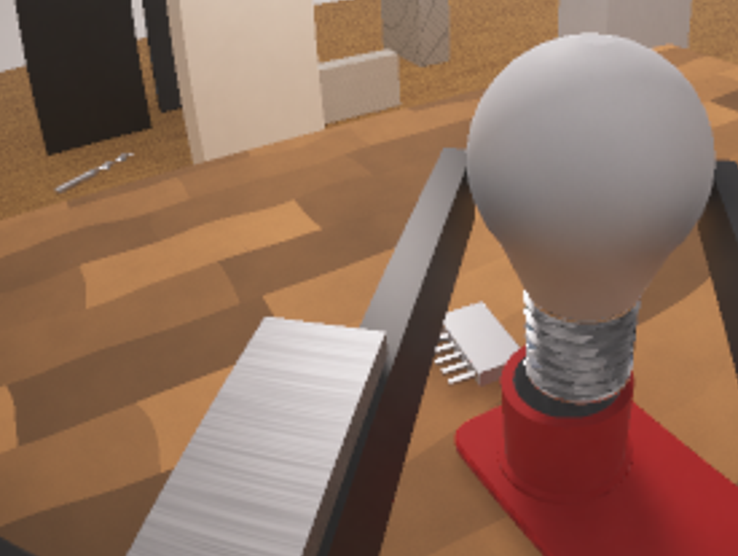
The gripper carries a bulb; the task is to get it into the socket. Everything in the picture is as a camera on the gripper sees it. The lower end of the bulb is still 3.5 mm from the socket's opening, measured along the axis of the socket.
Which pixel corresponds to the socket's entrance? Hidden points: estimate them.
(567, 378)

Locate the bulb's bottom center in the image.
(578, 368)

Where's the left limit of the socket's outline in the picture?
(513, 375)

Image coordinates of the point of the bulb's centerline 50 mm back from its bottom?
(589, 184)

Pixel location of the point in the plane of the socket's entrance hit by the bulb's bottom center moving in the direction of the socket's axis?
(578, 378)

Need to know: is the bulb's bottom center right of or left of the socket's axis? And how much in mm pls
right, 2.5 mm

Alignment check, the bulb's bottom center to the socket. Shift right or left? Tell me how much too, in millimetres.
left, 2.5 mm
